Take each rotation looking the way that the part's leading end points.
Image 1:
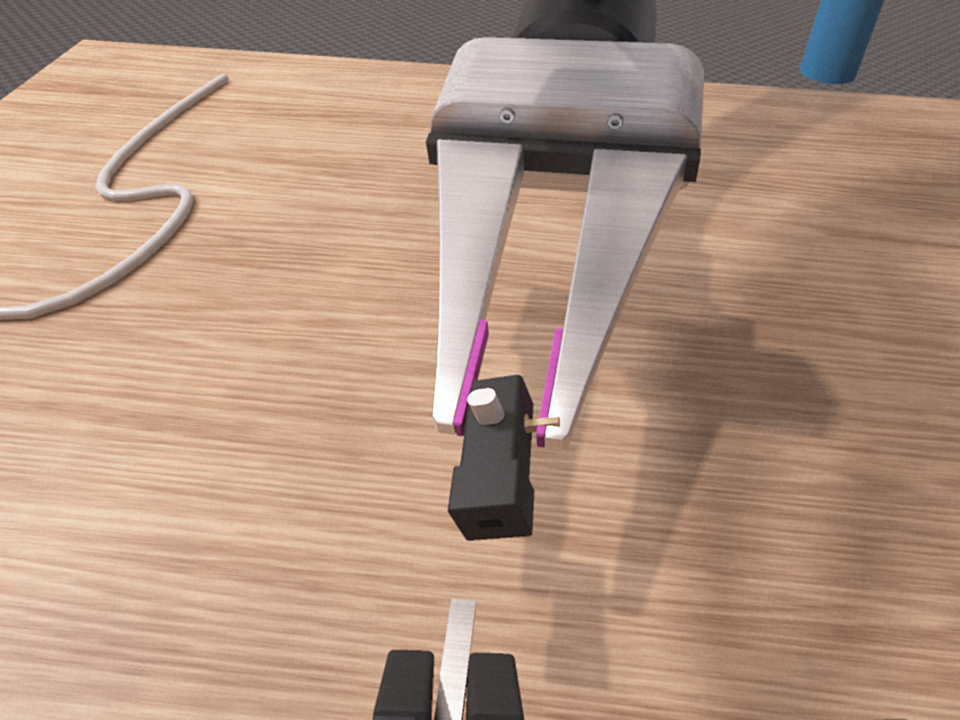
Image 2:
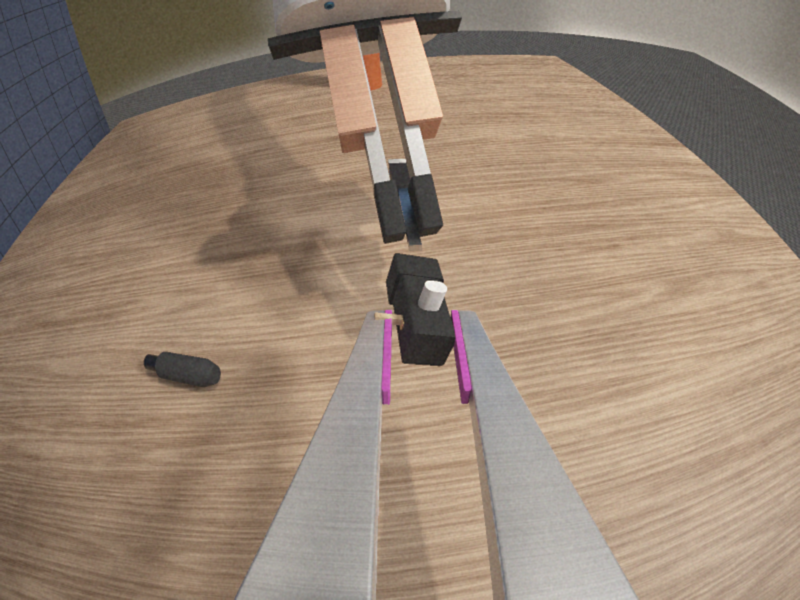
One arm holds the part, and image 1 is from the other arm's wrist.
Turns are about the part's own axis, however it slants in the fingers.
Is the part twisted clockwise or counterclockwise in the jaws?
clockwise
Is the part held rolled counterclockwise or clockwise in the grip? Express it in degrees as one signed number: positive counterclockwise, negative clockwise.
-14.7
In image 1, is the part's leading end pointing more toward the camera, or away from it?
toward
